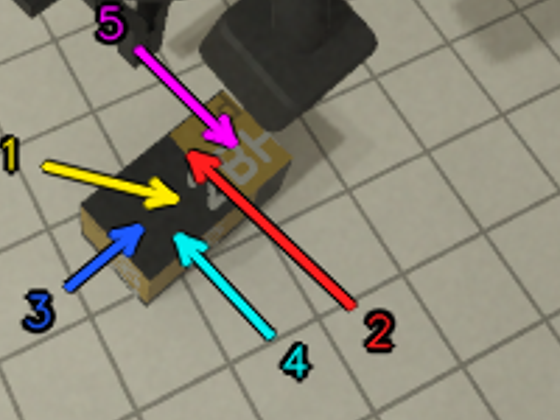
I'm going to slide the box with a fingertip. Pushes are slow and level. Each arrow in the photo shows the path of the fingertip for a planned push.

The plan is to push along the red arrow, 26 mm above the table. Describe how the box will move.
It slides, and turns counterclockwise by about 25° (seen from above).
